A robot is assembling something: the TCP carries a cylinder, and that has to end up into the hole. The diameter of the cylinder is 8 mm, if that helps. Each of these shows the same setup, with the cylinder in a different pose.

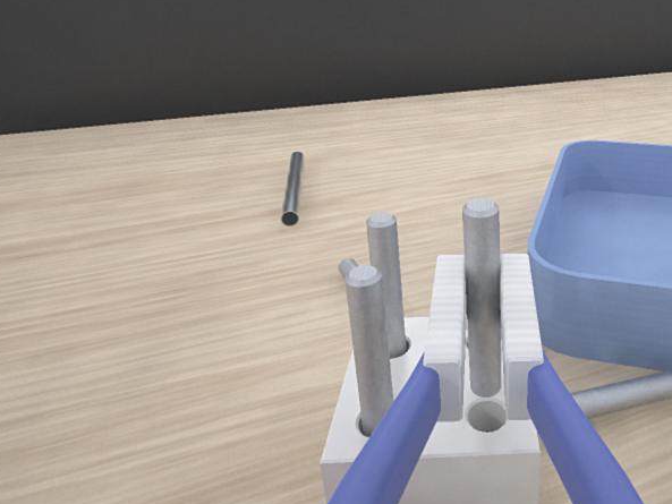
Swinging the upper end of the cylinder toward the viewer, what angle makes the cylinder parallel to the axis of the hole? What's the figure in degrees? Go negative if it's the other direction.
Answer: -3

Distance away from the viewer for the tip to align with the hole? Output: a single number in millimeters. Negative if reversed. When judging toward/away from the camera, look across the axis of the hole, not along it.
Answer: -4.2

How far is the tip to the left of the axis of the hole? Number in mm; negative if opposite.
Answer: 0.2

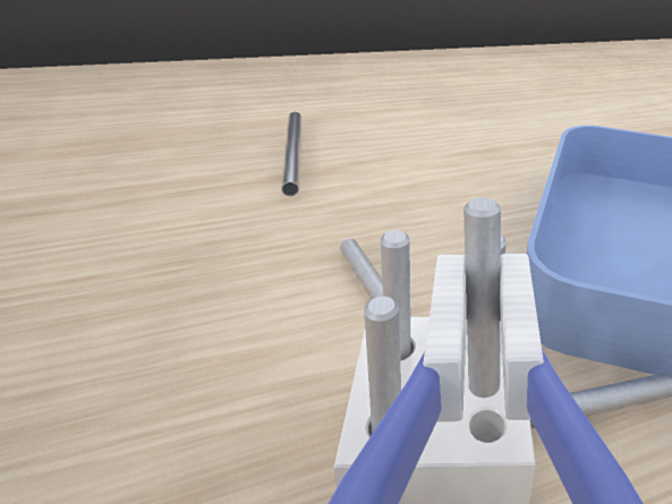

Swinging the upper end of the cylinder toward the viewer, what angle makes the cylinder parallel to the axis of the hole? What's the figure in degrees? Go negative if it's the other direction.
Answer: 4

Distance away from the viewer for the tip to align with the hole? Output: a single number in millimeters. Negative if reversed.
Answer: 1.7

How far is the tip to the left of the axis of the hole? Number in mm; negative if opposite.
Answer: 1.6

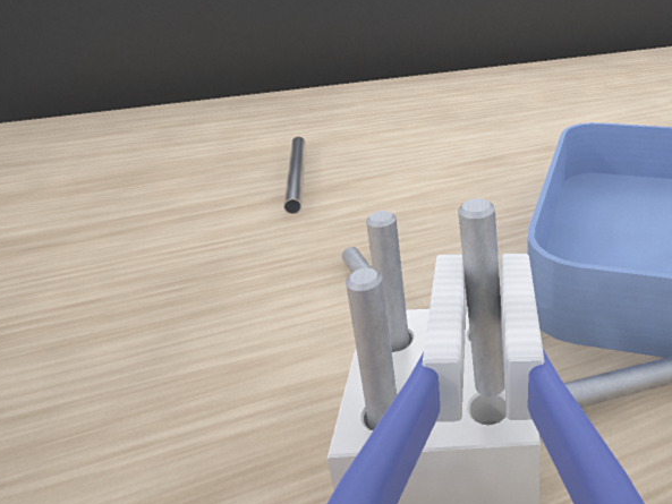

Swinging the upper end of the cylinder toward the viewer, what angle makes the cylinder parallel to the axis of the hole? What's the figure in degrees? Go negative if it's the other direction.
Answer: -1

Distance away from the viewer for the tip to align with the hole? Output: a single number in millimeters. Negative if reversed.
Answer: -1.4

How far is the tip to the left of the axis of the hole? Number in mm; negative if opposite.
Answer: -0.7

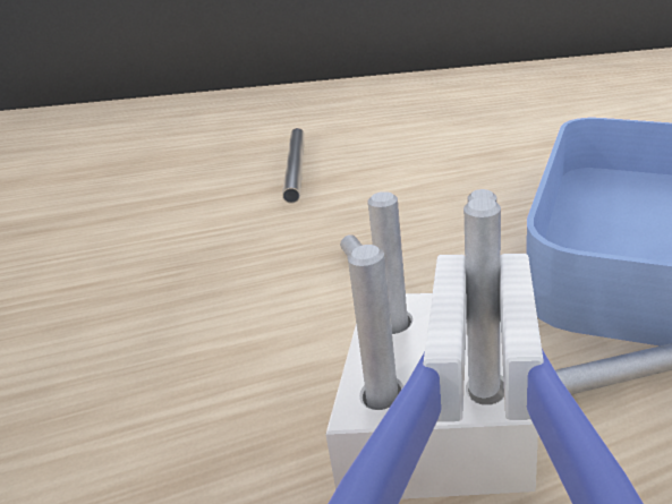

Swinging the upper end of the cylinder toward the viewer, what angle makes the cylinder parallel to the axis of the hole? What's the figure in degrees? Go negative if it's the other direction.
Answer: 0

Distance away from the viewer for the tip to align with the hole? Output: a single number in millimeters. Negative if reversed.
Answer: 1.4

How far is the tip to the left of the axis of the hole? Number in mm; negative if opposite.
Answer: 0.7

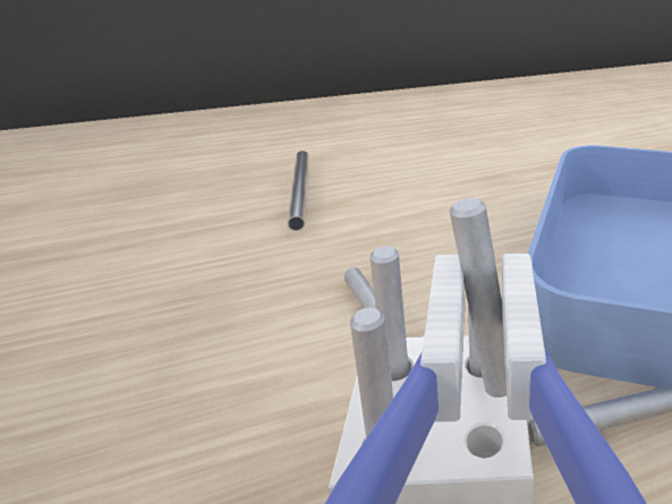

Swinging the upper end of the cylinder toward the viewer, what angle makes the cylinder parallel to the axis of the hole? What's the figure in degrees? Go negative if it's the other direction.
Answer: 1

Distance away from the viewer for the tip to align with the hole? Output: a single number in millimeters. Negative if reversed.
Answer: -0.4

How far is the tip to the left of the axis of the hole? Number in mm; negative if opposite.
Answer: -4.3

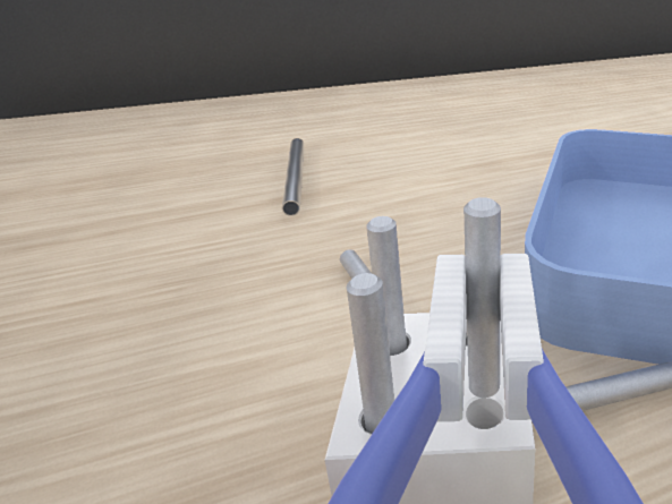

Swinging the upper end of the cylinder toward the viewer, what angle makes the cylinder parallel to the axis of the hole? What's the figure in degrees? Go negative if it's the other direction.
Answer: 0

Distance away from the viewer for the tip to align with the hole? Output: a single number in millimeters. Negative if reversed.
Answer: 0.0

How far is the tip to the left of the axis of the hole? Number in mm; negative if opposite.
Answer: 0.0

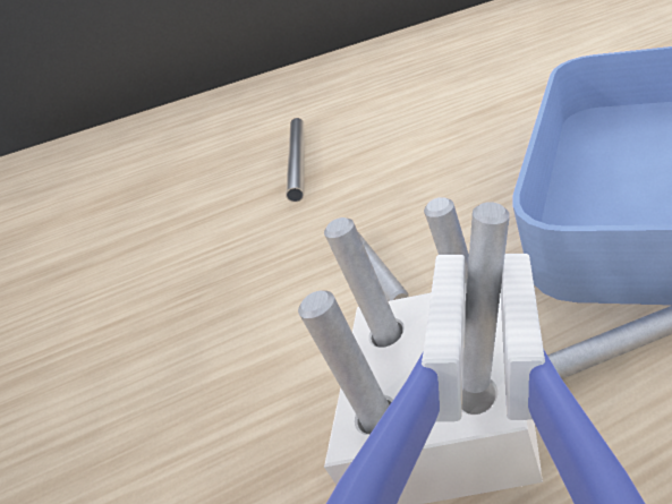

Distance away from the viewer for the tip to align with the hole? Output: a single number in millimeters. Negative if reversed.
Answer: -2.0

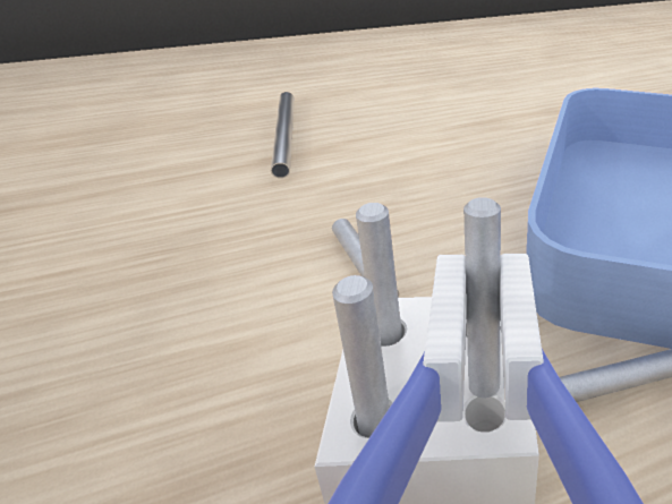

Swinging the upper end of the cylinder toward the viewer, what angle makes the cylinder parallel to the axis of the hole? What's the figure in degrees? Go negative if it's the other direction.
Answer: 6

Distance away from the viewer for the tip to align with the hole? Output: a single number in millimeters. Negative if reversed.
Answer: -6.3

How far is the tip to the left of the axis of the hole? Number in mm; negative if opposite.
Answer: 0.2
